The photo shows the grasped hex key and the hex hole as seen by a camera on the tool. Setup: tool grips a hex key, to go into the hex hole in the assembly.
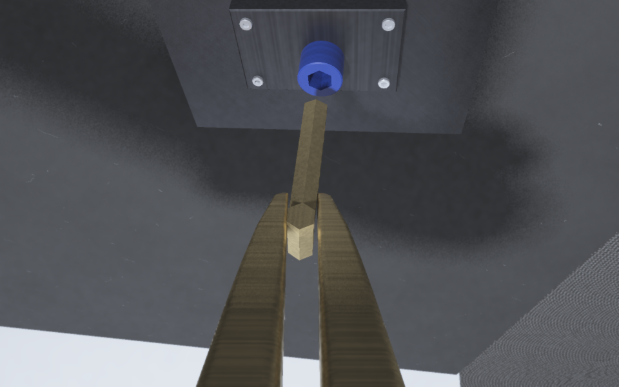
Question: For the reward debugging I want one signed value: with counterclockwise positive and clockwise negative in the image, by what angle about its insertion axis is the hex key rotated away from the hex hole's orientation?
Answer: -5°
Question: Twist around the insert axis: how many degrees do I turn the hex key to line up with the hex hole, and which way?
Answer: 5°, counterclockwise
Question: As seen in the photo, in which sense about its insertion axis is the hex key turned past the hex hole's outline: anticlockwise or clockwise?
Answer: clockwise
